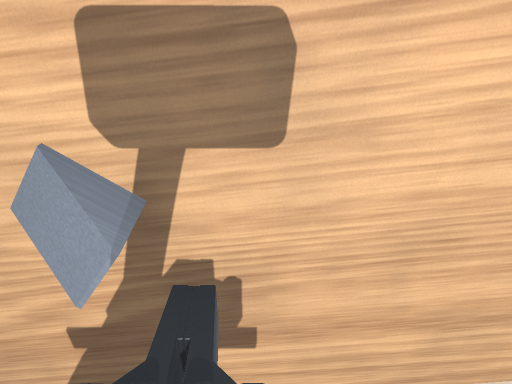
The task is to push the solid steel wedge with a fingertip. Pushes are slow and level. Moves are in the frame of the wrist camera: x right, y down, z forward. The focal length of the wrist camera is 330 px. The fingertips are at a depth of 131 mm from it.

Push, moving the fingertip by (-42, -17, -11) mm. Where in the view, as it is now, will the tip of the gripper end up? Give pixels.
(76, 269)

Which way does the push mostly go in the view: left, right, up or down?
left

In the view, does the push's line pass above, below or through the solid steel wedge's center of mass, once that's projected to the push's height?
Below it

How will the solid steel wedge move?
It slides, and turns clockwise by about 20° (seen from above).
